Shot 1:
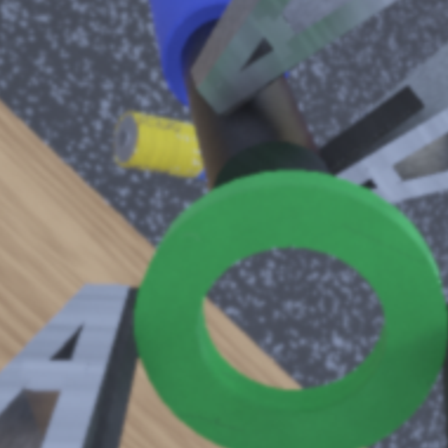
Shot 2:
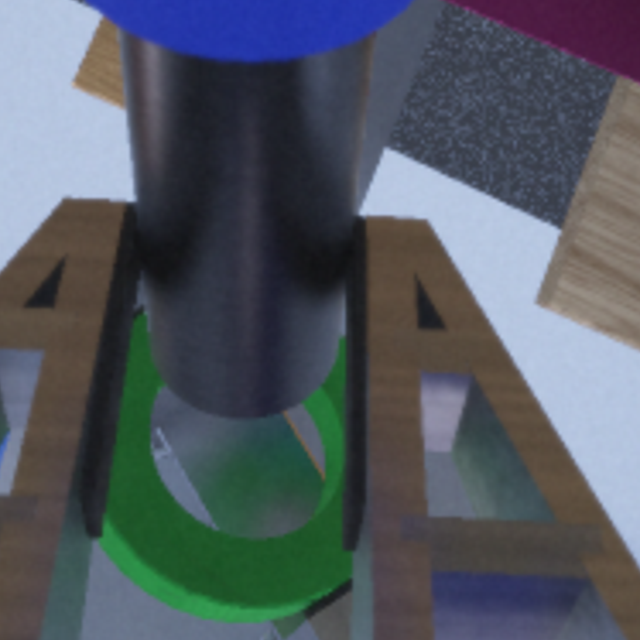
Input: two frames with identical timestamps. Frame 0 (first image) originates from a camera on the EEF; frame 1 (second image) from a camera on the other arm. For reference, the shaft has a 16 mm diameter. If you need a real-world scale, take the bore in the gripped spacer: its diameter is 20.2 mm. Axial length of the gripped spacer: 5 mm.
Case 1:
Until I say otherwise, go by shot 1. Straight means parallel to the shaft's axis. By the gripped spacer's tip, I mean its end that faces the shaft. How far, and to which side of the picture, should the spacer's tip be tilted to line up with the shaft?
10° to the left

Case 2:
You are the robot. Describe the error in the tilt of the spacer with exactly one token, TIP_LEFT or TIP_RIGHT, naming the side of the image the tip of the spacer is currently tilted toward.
TIP_RIGHT

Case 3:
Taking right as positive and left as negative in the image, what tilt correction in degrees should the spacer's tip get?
-10°

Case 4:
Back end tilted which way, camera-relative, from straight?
Toward the camera.

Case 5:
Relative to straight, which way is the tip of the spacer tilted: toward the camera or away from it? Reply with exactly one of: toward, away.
away

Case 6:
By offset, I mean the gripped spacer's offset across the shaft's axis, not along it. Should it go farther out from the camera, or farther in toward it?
Farther in toward the camera, 1.1 mm.

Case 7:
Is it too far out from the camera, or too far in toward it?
Too far out from the camera, 1.1 mm.

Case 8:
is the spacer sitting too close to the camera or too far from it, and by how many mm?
too far from the camera, 1.1 mm

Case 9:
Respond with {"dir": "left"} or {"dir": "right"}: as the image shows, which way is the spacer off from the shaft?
{"dir": "left"}

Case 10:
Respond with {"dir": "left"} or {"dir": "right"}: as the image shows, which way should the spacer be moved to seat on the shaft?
{"dir": "right"}

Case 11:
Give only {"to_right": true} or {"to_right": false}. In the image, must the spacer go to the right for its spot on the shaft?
{"to_right": true}
